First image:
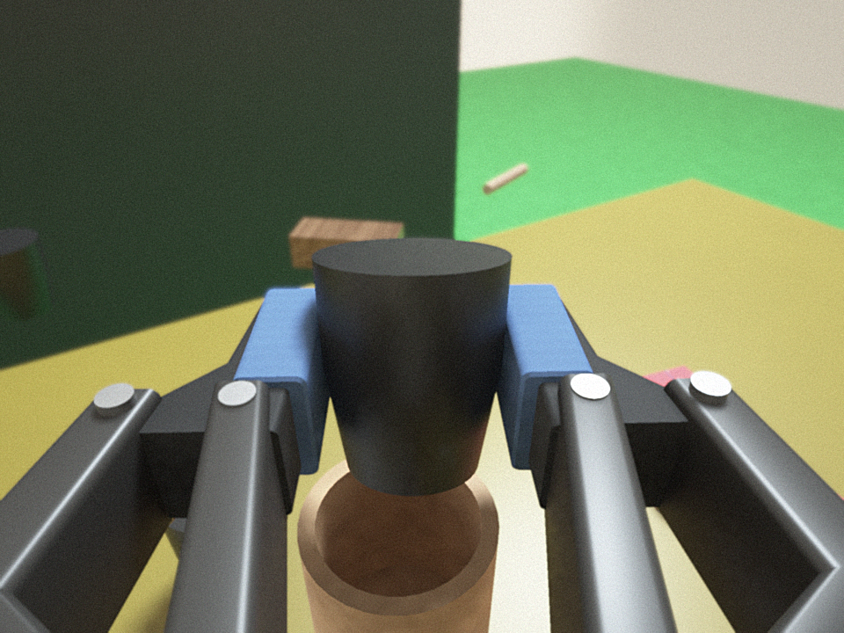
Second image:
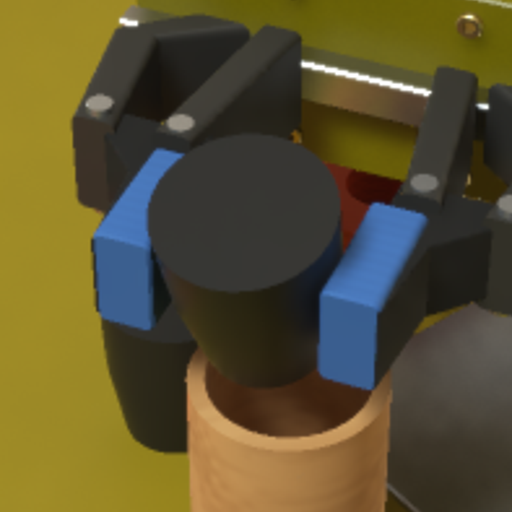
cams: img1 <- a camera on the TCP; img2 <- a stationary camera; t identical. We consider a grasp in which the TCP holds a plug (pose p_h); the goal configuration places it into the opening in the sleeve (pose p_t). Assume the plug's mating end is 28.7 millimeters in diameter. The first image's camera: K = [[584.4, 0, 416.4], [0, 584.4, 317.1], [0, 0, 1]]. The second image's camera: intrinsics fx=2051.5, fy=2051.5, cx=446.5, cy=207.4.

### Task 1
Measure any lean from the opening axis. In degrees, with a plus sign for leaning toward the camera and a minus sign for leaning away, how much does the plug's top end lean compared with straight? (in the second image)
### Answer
+15°

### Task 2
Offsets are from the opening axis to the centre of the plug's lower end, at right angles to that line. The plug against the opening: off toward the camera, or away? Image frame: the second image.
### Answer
toward the camera

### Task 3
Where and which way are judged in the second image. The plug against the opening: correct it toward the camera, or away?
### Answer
away

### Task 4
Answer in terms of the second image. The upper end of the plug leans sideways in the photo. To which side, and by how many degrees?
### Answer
Left, 6°

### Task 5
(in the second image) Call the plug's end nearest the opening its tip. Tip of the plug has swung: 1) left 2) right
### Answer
2

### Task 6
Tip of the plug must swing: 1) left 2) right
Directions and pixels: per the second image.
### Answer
1

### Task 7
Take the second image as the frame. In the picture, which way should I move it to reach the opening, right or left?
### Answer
right

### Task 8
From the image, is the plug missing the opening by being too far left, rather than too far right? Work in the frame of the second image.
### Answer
Yes

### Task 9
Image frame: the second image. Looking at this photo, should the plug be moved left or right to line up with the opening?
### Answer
It should be moved right.
